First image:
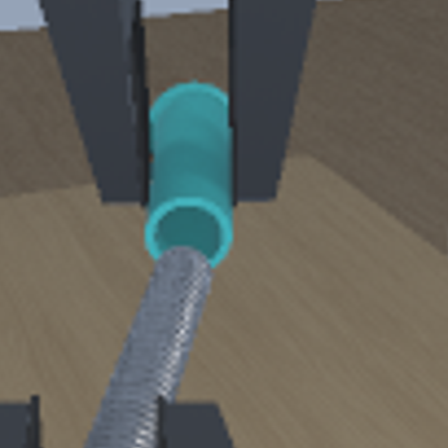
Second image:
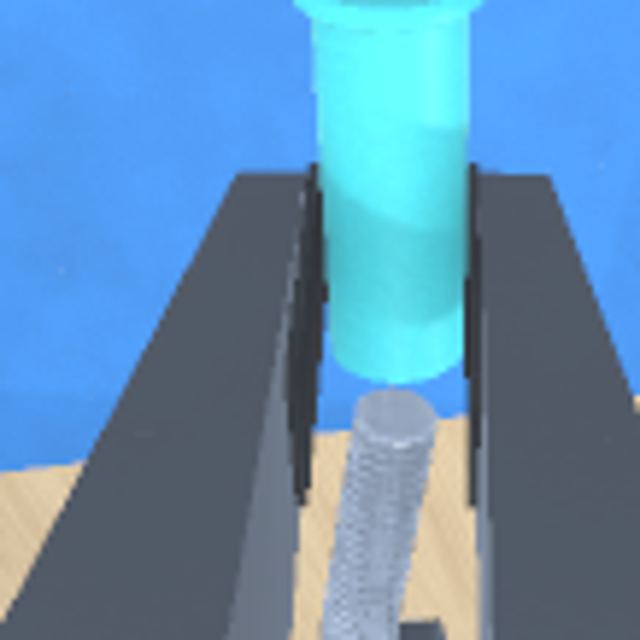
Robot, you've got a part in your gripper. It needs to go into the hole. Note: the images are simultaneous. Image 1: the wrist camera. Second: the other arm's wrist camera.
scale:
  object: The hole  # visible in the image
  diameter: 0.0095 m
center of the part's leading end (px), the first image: (184, 271)
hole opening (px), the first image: (188, 236)
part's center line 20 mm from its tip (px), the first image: (154, 357)
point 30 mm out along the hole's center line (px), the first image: (182, 364)
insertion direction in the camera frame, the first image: [0.05, -0.67, 0.74]
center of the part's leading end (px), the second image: (396, 412)
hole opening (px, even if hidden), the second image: (398, 340)
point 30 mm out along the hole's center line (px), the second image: (404, 576)
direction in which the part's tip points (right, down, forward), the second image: [0.14, -0.80, -0.58]
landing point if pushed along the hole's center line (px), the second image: (394, 338)
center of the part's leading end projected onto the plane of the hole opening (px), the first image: (186, 238)

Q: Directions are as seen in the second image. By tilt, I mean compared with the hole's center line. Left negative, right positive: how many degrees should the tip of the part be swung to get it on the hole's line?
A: -8.9°

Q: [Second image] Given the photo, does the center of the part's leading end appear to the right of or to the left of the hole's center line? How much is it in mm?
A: left, 0.3 mm

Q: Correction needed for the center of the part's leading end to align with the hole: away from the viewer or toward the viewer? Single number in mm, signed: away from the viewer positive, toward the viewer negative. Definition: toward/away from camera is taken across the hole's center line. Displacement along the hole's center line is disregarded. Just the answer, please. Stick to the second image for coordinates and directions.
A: -0.3
